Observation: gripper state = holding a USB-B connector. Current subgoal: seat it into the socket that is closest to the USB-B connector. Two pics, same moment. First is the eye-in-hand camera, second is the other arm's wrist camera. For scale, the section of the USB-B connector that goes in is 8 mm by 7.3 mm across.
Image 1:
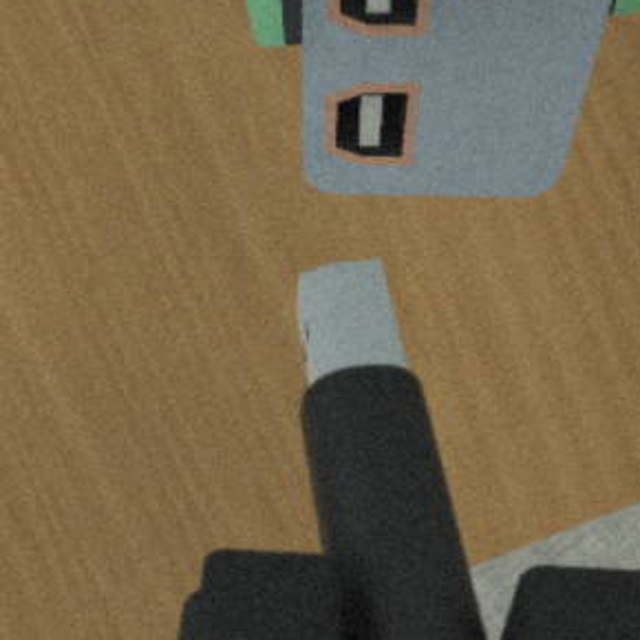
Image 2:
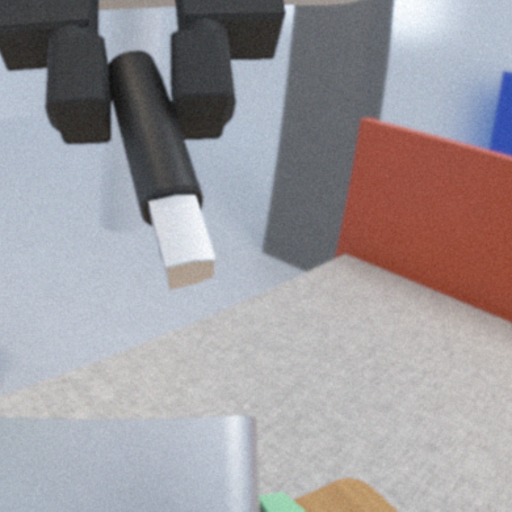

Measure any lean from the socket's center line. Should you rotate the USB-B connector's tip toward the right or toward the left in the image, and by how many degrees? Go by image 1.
Toward the right, 11°
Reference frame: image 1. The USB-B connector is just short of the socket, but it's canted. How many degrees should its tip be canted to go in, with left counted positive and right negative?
-11°
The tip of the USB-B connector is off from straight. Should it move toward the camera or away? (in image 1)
away
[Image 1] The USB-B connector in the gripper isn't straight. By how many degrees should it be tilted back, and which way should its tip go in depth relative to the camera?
6°, tip away from the camera
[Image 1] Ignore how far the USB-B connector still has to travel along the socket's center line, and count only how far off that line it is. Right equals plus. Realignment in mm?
3.1 mm
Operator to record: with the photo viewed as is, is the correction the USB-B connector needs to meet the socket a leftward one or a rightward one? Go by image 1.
Rightward
